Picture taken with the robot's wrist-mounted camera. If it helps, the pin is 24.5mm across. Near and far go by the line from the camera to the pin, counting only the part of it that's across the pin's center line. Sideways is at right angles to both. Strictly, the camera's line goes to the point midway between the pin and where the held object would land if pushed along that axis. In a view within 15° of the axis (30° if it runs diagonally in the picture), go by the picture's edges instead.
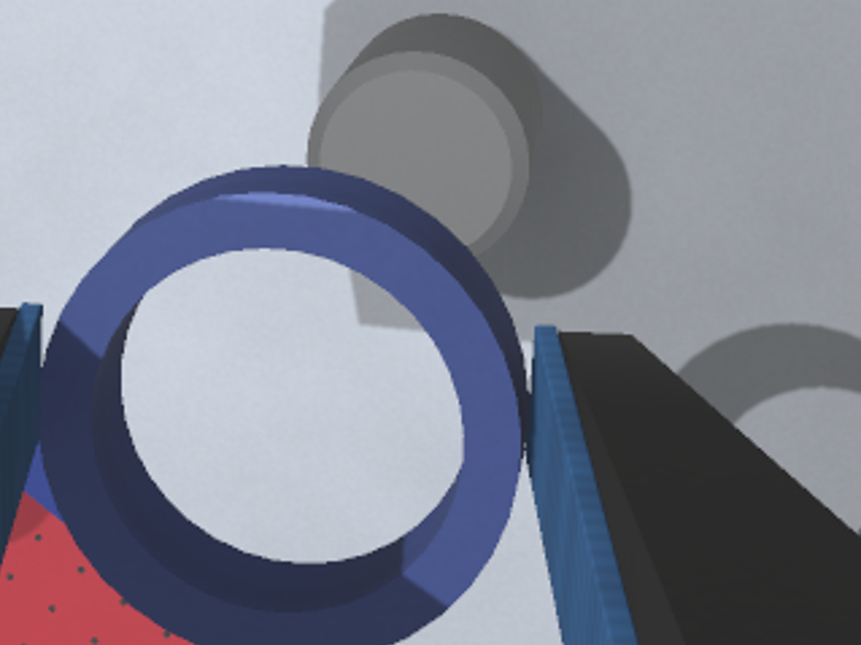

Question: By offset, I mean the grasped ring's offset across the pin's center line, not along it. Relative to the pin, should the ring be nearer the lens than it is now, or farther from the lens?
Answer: Farther
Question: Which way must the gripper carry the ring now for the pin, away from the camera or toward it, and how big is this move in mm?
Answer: Away from the camera, 1 mm.
